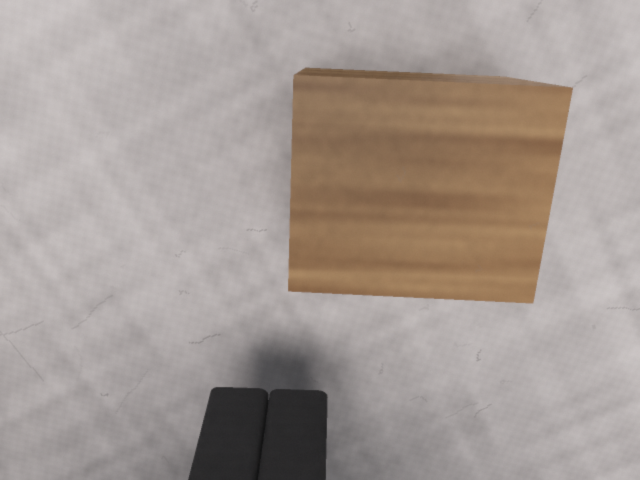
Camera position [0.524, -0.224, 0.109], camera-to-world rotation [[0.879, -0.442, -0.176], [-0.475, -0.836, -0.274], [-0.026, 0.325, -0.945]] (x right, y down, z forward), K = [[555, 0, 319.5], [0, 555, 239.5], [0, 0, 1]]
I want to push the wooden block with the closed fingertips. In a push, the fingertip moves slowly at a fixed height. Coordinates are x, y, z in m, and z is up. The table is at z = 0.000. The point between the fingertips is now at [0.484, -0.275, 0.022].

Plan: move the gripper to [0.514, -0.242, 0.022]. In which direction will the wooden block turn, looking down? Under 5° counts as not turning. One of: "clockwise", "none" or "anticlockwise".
clockwise

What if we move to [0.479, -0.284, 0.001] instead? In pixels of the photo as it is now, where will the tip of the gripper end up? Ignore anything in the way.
[282, 396]

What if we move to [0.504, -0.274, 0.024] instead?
[364, 374]

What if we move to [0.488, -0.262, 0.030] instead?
[244, 376]
